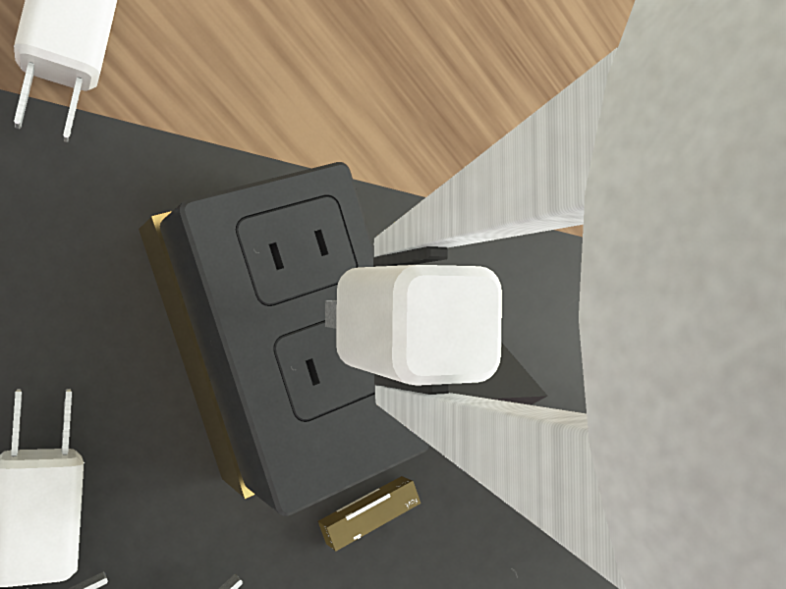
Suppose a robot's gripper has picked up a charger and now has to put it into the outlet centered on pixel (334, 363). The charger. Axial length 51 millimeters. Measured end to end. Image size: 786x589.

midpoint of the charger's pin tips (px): (352, 313)
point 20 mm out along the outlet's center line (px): (366, 367)
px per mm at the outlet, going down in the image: 3.9
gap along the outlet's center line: 1.23 cm
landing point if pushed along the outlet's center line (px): (333, 314)

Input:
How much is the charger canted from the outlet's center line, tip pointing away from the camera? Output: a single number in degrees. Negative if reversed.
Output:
2

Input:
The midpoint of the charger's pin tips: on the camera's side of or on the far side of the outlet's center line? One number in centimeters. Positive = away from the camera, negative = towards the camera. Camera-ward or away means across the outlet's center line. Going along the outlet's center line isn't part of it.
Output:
-0.10

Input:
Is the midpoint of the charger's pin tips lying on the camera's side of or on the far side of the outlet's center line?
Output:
camera's side

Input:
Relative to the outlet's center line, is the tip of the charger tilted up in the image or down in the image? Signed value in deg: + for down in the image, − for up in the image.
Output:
-3

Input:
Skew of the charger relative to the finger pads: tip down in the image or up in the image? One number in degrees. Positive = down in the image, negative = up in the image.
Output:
-3

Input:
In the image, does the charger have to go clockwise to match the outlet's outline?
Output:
No.

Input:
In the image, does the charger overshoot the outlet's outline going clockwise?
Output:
Yes.
